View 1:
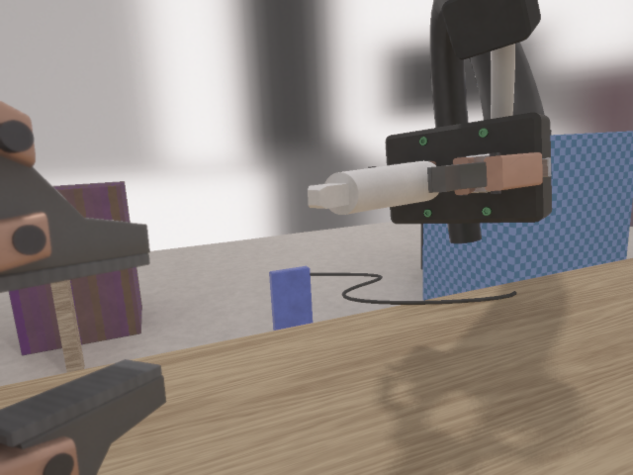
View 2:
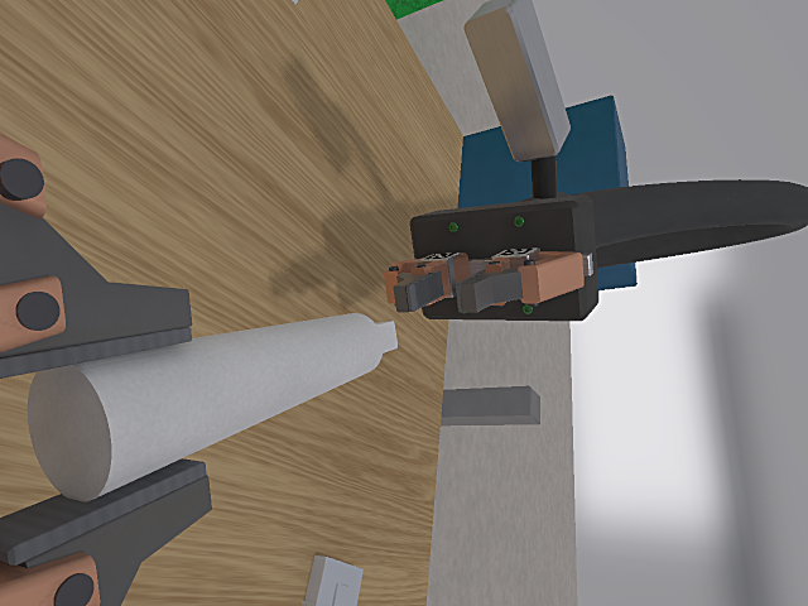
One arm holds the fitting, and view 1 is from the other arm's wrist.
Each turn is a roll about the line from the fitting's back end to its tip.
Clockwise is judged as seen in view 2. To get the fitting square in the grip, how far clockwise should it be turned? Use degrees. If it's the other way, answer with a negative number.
4.5
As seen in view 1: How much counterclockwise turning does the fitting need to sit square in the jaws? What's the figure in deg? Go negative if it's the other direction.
4.5
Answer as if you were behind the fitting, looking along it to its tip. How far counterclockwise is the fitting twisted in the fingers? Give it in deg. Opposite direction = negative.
4.5
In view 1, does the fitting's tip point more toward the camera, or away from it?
toward
